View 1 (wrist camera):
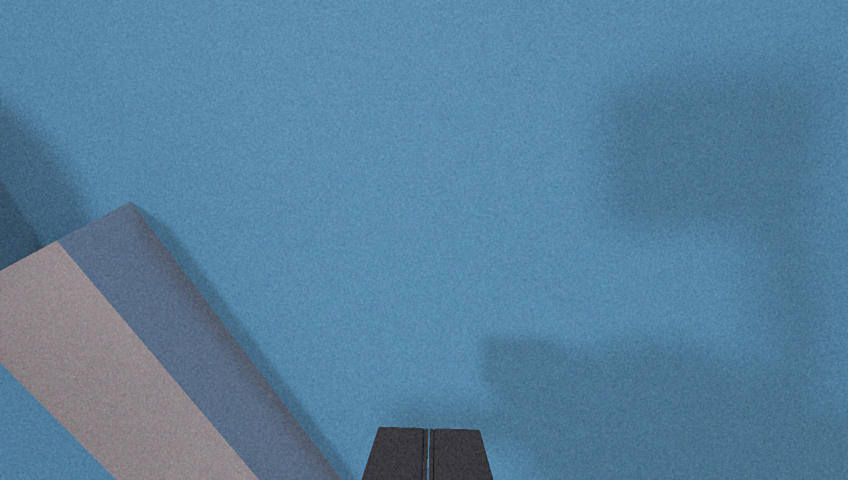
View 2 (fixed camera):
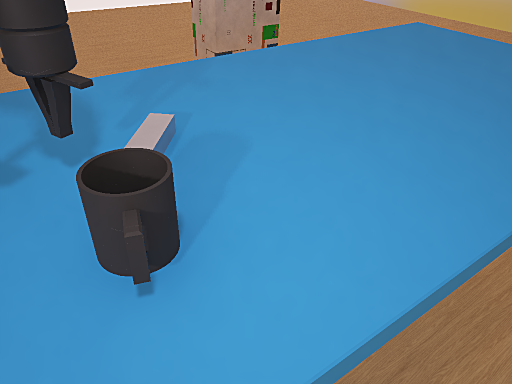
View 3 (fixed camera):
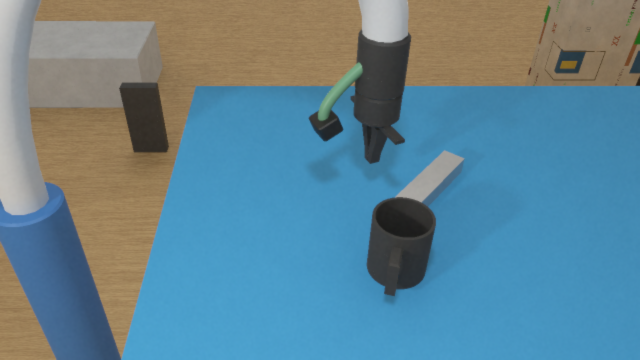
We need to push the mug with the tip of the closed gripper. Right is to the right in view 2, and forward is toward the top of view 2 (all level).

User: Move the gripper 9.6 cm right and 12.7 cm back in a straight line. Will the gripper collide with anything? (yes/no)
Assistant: yes
